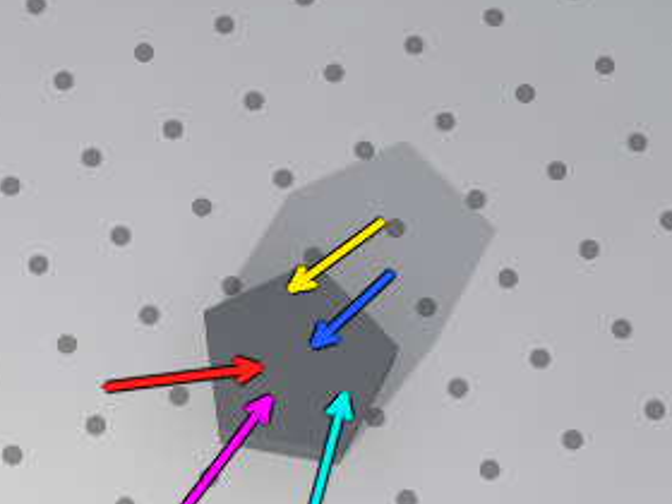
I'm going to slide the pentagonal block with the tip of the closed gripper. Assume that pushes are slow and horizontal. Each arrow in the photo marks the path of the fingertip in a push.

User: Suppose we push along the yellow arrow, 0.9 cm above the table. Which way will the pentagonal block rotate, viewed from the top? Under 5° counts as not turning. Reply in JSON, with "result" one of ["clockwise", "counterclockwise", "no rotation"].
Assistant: {"result": "counterclockwise"}
